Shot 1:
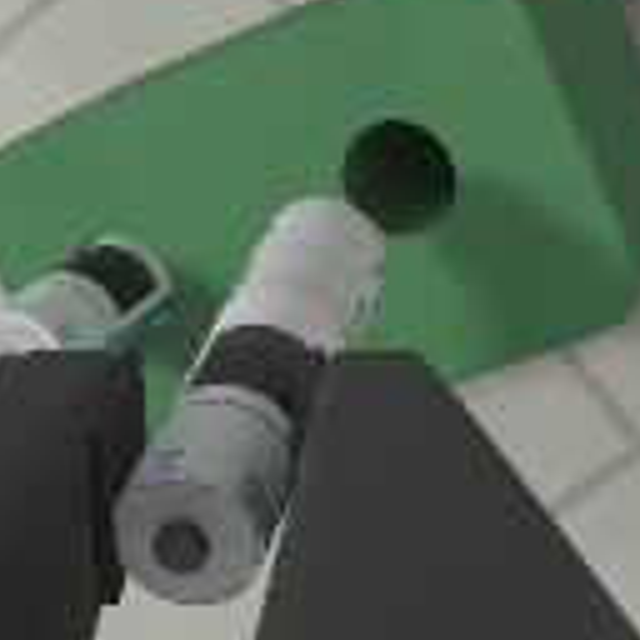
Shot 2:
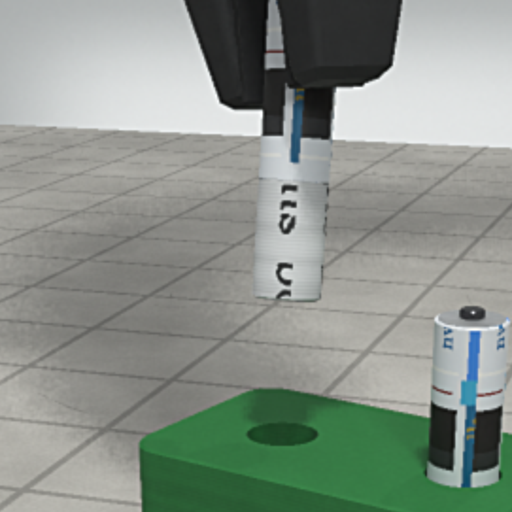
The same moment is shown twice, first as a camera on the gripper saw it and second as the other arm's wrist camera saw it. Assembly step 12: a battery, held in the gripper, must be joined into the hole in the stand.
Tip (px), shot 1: (325, 252)
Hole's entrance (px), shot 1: (398, 178)
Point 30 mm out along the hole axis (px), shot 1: (291, 275)
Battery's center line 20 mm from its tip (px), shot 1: (270, 366)
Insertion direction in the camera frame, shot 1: [0.26, -0.28, 0.93]
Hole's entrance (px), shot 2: (282, 434)
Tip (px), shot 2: (286, 298)
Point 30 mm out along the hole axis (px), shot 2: (282, 241)
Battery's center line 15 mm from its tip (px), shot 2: (293, 195)
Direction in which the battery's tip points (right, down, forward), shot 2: [-0.07, 0.95, 0.30]
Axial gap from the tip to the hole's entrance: 21.4 mm
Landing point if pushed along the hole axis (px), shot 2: (286, 433)
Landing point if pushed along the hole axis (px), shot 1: (398, 186)

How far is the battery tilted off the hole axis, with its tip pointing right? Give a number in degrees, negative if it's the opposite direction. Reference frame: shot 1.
-6.1

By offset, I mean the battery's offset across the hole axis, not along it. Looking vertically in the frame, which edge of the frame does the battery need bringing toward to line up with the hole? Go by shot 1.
The top edge

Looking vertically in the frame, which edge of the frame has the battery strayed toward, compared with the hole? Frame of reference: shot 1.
The bottom edge

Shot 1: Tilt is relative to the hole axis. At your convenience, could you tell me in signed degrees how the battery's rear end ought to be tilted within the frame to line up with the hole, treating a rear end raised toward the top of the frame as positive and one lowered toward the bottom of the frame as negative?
+8.2°

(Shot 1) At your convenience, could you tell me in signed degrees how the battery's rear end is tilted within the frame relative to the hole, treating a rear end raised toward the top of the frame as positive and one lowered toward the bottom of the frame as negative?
-8.2°
